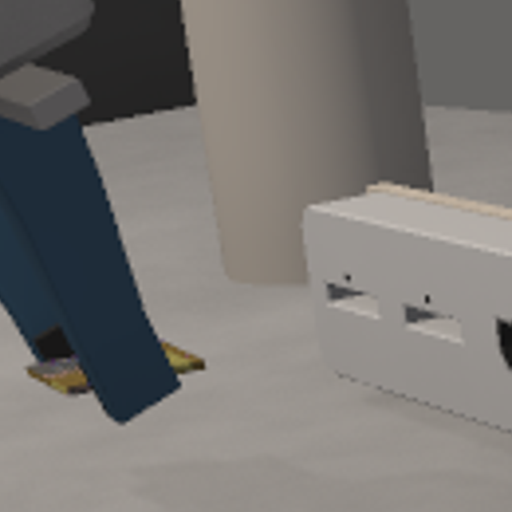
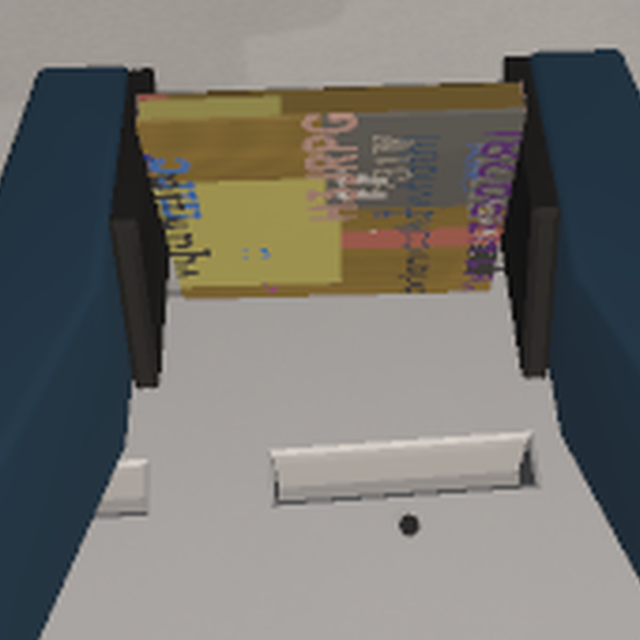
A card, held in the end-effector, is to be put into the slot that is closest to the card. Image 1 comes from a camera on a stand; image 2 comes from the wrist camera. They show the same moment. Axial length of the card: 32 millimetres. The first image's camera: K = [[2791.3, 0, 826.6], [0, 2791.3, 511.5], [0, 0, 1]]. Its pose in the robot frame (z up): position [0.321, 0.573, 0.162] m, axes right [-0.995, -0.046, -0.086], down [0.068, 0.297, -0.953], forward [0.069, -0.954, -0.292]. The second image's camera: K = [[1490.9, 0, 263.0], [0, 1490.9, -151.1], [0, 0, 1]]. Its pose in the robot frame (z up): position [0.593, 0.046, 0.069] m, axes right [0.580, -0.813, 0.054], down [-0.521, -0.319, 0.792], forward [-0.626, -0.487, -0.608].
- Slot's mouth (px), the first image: (351, 300)
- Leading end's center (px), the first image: (183, 354)
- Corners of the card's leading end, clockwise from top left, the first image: (161, 339), (205, 359), (206, 369), (162, 348)
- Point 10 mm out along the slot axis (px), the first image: (312, 308)
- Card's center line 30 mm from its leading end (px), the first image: (55, 379)
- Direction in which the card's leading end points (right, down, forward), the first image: [0.81, -0.22, 0.55]
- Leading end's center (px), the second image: (336, 283)
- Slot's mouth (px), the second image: (403, 468)
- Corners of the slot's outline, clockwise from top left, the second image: (273, 454), (528, 436), (535, 482), (275, 500)
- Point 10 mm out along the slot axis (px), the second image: (405, 439)
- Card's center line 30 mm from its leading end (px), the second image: (329, 115)
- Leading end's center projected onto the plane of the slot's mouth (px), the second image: (342, 447)
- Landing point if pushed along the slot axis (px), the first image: (364, 313)
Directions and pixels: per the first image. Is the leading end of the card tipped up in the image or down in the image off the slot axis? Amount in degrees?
Down, 1 deg
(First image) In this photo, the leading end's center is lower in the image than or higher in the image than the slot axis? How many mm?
Lower, 3.7 mm
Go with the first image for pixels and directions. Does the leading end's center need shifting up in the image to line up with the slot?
Yes
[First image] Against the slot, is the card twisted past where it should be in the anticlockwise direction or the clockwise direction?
clockwise
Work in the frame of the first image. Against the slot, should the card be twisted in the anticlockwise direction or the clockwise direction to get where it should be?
anticlockwise
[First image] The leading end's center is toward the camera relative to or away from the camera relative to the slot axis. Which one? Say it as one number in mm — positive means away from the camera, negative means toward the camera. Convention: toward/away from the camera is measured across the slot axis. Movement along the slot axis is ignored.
-5.3
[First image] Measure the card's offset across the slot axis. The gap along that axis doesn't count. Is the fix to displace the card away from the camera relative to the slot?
Yes
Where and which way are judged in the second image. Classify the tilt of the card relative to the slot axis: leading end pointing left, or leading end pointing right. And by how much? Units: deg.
0 deg
